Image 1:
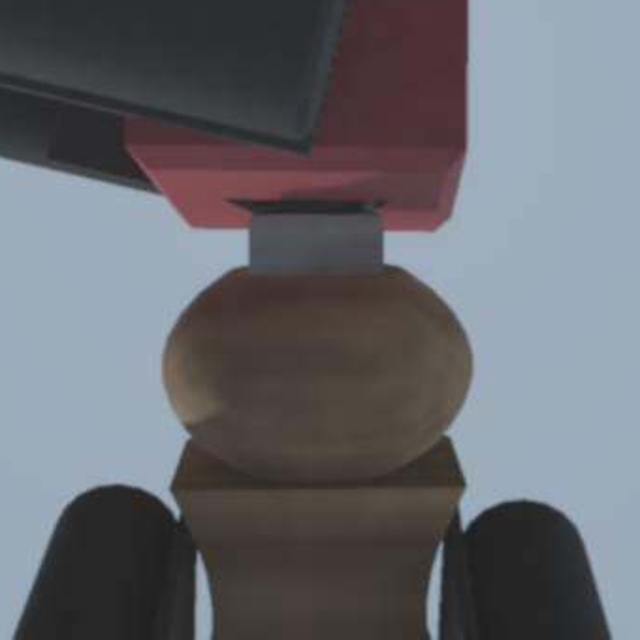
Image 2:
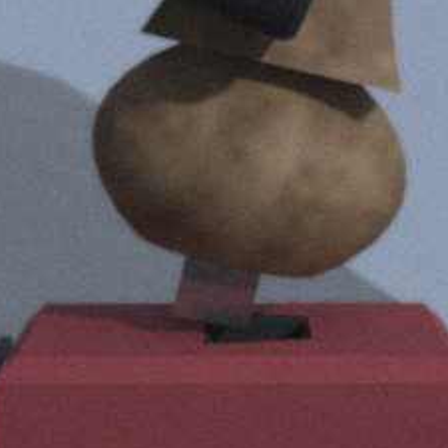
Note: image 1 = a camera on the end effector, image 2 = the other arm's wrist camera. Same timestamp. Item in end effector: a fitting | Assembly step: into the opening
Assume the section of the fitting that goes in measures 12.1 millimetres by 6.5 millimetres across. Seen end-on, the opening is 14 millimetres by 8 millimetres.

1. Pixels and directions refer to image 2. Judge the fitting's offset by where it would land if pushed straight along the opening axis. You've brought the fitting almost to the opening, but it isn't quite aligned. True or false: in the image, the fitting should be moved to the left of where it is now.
False
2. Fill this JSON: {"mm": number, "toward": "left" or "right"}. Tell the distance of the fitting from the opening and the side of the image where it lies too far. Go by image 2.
{"mm": 3.9, "toward": "left"}
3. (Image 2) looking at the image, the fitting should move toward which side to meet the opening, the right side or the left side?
the right side
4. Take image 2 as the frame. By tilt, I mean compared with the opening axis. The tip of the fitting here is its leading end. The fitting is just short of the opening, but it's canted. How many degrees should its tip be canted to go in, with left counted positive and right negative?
-13°
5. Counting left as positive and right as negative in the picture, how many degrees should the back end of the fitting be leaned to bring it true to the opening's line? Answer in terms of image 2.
13°
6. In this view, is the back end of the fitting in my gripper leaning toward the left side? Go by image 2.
No
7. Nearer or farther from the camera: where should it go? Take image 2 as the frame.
nearer
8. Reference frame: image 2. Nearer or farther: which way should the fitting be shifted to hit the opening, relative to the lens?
Nearer
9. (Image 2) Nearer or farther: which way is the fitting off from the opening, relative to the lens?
Farther
